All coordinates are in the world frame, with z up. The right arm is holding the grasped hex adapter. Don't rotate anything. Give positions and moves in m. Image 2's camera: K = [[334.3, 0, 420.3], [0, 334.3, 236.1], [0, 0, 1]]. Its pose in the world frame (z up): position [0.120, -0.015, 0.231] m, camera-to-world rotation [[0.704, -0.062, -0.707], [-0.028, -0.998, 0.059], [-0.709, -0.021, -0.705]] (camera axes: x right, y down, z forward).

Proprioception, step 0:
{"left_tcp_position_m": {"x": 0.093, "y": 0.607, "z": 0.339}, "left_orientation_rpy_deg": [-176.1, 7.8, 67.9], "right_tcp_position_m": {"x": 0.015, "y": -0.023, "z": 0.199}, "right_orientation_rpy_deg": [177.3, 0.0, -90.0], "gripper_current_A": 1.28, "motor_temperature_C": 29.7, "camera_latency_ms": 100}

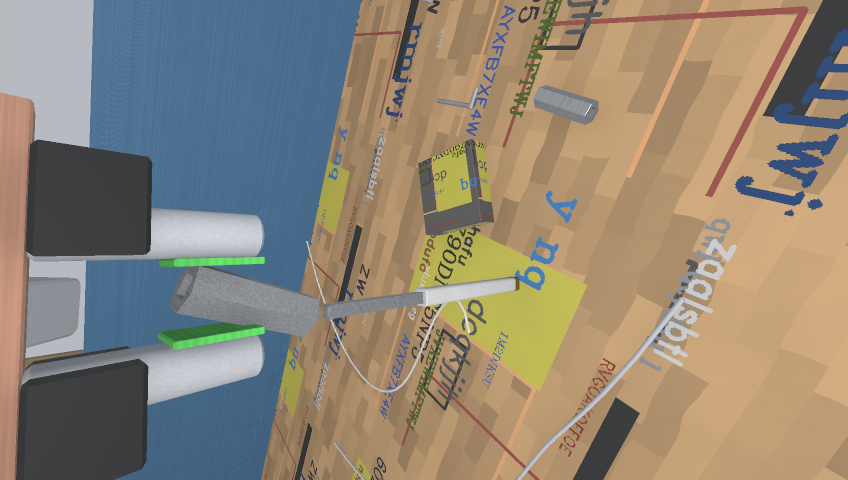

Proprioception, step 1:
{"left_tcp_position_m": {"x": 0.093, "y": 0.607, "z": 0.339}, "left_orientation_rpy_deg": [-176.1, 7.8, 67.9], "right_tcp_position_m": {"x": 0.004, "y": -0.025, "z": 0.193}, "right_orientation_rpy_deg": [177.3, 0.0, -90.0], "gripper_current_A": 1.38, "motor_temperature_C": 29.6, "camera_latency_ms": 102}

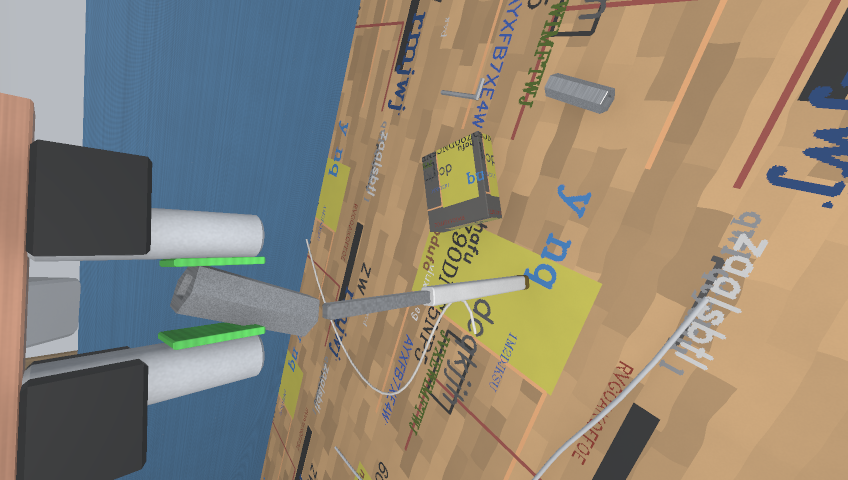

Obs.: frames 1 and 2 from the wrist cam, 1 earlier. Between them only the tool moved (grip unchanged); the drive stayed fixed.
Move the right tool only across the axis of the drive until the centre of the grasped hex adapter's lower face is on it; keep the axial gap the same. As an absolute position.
{"x": -0.002, "y": -0.026, "z": 0.193}

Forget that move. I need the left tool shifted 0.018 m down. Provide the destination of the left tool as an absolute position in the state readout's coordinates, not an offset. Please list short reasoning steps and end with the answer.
Now at {"x": 0.093, "y": 0.607, "z": 0.339}
Move by {"x": 0.000, "y": 0.000, "z": -0.018}
x: 0.093 + 0.000 = 0.093
y: 0.607 + 0.000 = 0.607
z: 0.339 - 0.018 = 0.321
Answer: {"x": 0.093, "y": 0.607, "z": 0.321}
